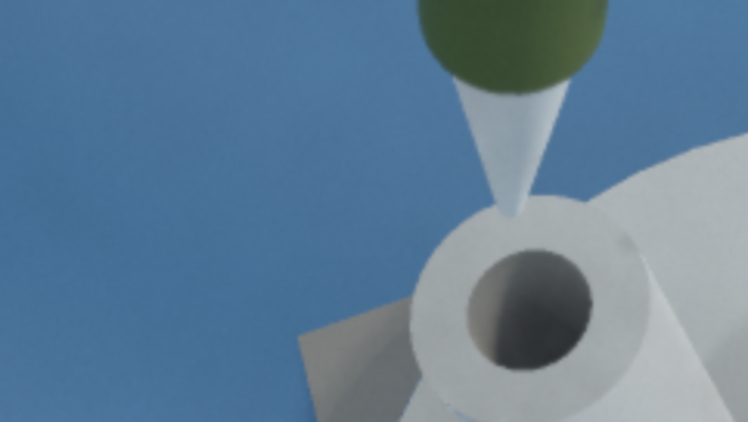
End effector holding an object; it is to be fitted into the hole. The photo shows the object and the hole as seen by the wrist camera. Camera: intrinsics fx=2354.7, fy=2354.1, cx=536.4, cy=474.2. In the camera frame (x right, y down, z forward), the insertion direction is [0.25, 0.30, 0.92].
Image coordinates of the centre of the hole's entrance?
(528, 309)

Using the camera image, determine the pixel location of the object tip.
(510, 206)

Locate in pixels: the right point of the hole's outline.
(592, 303)

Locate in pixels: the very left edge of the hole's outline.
(466, 316)

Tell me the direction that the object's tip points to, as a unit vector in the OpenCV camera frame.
[-0.02, 0.28, 0.96]

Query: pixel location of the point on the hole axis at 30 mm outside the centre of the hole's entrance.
(436, 180)

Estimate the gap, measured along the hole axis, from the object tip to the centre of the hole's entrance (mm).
21.7 mm

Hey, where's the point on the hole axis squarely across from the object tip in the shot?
(465, 219)

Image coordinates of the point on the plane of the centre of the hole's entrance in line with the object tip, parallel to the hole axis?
(570, 297)

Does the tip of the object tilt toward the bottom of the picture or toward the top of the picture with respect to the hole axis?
Up

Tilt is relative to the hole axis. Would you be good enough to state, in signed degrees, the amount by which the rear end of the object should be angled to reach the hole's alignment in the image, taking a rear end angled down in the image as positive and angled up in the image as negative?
-2°

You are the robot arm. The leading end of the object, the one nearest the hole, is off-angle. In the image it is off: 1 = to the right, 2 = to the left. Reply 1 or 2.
2

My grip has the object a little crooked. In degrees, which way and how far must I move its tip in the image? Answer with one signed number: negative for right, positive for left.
-16°
